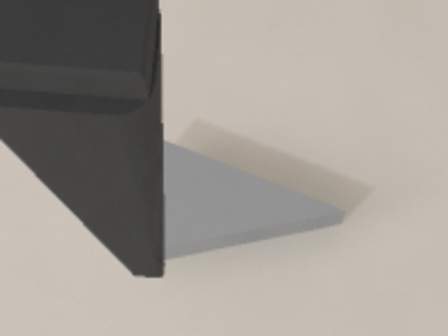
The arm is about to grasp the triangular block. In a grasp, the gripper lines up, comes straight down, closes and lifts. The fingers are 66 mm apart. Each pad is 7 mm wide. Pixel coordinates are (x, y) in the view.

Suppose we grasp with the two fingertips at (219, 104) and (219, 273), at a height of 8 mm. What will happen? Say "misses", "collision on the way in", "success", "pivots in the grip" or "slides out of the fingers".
success
